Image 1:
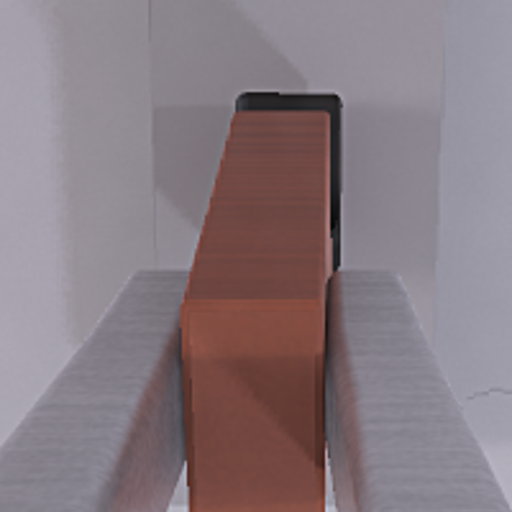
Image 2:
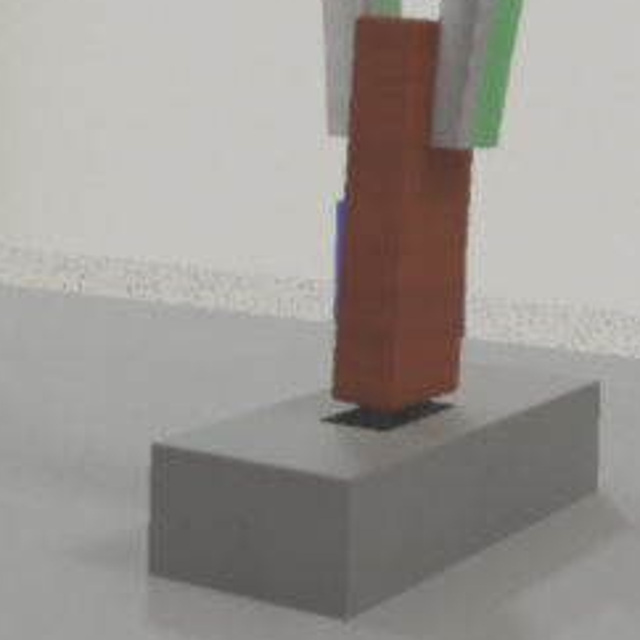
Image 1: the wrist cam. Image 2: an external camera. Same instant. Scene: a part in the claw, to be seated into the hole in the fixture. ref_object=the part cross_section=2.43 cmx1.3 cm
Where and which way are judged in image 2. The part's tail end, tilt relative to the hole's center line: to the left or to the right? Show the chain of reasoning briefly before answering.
Leading end at [395, 396]
50 mm back along its center line: [413, 120]
If it were straight, that would be at [402, 120]
The difference has a component of 10.9 px to the right
At about 5.54 px/mm, that's 10.9 / 5.54 = 2.0 mm
Its tail end leans asin(2.0 / 50) = 2° that way, so its leading end points to the left
=> right
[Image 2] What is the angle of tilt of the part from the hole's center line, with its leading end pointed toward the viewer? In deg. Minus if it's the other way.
1
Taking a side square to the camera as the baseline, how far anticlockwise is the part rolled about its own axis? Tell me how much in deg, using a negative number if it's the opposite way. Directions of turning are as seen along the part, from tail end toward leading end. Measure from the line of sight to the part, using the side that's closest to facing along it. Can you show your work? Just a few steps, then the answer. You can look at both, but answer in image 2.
Across its leading end, its midline runs from [369, 392] to [422, 401]
Square to the camera, that would run from [364, 394] to [427, 398]
So it's rolled about 30° clockwise
=> -30
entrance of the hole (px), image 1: [288, 185]
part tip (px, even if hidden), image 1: [282, 197]
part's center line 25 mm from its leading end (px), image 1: [274, 261]
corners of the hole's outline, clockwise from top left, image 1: [235, 92], [342, 93], [339, 274], [236, 273]
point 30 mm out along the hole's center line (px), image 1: [285, 252]
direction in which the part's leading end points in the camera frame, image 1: [0.00, -0.34, 0.94]
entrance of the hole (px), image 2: [389, 412]
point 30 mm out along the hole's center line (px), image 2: [393, 247]
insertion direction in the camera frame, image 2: [-0.02, 1.00, 0.01]
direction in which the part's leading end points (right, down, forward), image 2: [-0.06, 1.00, -0.02]
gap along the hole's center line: 2.9 mm
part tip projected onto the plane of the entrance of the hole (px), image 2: [395, 412]
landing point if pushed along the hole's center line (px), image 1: [283, 191]
